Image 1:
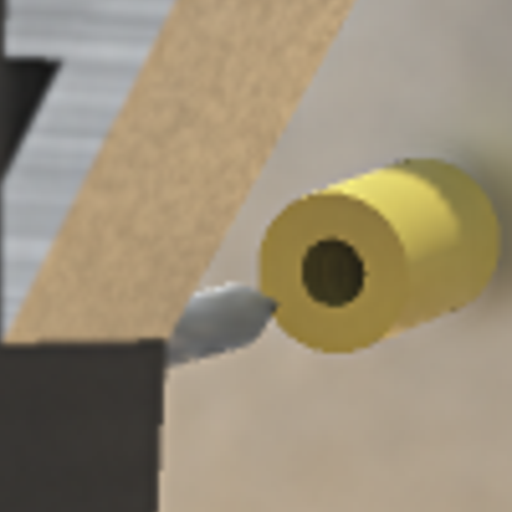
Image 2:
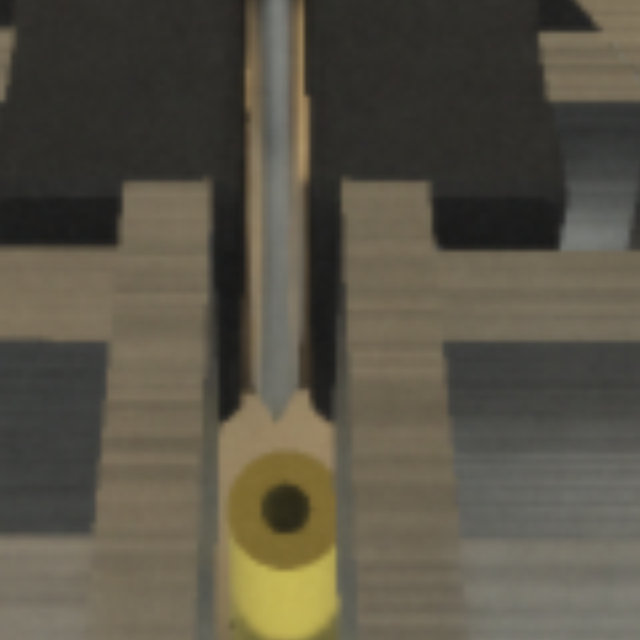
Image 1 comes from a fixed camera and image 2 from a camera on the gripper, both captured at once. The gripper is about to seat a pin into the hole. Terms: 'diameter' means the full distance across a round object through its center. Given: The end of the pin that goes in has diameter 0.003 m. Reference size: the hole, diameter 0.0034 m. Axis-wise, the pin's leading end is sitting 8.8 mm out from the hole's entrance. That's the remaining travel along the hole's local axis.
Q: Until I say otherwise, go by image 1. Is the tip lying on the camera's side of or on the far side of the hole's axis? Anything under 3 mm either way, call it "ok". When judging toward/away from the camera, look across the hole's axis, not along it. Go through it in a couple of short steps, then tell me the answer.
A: Image 1: tip at (273, 305), hole at (332, 273)
Image 2: tip at (276, 419), hole at (285, 508)
Let g be the gap along the axis, d the offset away from image 1's camera, and s the offset downward in image 1
s ≈ 0.4 mm
In image 1 it looks 3.2 mm out along the axis: 0.4 g + 0.92 d = 3.2
In image 2 it looks -0.6 mm across the axis (right is positive): 0.92 d - 0.39 s = -0.6
Solving: g = 9.1 mm, d = -0.5 mm
So: ok
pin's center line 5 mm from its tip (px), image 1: (231, 316)
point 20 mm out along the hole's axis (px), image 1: (169, 336)
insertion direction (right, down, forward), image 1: [0.40, -0.15, 0.90]
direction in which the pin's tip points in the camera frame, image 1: [0.41, -0.11, 0.91]
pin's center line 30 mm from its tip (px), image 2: (276, 96)
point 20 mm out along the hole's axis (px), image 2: (283, 305)
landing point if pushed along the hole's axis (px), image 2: (277, 505)
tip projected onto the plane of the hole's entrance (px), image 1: (343, 277)

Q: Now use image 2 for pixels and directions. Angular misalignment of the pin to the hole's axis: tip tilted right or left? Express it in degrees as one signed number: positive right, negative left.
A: -1
